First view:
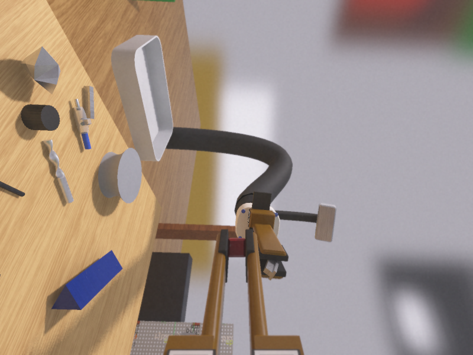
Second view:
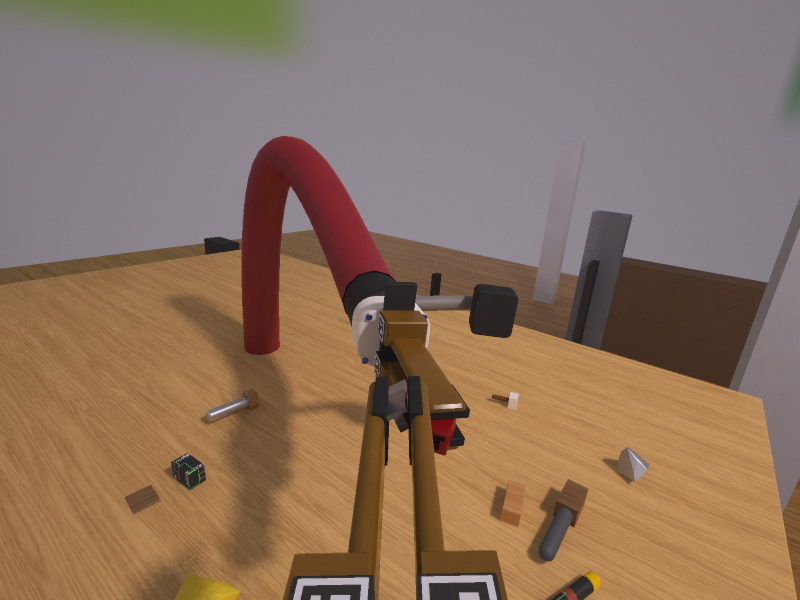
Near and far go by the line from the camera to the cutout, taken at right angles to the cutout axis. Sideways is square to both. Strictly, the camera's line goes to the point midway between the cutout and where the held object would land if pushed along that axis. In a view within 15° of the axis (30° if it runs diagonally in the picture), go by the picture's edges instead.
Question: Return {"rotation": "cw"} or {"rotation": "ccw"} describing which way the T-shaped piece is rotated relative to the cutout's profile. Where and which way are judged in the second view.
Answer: {"rotation": "ccw"}
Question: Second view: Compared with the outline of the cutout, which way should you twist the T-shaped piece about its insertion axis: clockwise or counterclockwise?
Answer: Twist it clockwise.
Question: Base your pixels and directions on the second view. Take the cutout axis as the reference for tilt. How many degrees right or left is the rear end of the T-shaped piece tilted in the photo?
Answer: 11.0° right.
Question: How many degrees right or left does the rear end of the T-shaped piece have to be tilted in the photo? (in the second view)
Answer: 11.0° left.
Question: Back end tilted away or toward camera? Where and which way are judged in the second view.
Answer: toward
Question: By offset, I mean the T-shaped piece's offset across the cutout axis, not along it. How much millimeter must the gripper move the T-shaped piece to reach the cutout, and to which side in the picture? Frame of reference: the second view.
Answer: 25 mm to the right
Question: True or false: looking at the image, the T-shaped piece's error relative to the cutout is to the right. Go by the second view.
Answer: False
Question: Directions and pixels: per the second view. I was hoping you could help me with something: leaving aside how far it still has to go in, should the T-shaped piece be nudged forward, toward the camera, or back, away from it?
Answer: back
